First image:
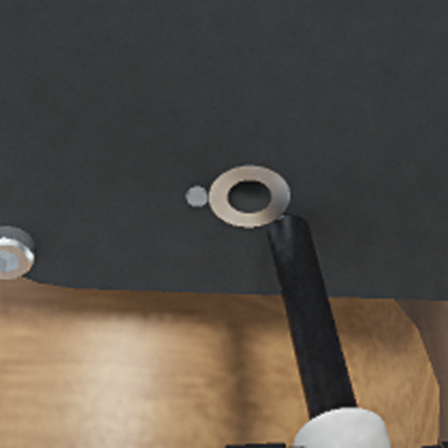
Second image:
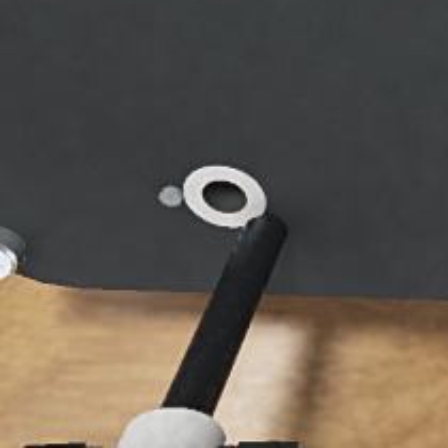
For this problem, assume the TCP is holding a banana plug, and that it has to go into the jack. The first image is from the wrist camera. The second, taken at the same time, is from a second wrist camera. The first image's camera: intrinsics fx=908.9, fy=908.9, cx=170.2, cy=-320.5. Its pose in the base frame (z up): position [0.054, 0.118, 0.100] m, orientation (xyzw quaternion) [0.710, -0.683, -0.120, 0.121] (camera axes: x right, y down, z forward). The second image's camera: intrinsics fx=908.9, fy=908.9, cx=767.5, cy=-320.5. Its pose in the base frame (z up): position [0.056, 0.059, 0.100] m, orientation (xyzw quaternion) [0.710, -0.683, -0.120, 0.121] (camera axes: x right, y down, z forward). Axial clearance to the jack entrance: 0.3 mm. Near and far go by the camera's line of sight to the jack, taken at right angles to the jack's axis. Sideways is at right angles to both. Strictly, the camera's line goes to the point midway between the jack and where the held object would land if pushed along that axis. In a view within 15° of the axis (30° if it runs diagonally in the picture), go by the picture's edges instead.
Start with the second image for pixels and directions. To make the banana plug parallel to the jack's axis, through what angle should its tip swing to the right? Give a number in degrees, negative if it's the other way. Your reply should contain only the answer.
+7
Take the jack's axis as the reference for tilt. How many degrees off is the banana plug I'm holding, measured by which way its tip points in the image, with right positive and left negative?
-7°
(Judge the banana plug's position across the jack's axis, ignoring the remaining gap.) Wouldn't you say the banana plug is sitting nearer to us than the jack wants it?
No
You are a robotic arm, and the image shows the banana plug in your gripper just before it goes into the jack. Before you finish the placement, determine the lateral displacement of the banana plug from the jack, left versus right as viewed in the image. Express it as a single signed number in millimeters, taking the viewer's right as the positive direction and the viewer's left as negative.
+4.8 mm
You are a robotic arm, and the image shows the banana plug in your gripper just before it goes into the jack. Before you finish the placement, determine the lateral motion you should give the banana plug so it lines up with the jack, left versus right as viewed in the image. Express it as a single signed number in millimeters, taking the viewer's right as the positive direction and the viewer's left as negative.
-4.8 mm
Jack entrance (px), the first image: (249, 196)
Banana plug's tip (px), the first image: (286, 224)
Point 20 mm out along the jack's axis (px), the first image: (269, 431)
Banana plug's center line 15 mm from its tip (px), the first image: (329, 396)
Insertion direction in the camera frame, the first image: [0.01, -0.34, 0.94]
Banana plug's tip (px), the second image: (268, 224)
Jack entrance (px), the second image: (224, 196)
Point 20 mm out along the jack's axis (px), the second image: (71, 431)
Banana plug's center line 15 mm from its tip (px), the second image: (193, 396)
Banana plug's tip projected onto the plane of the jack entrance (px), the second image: (269, 221)
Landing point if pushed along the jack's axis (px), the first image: (286, 221)
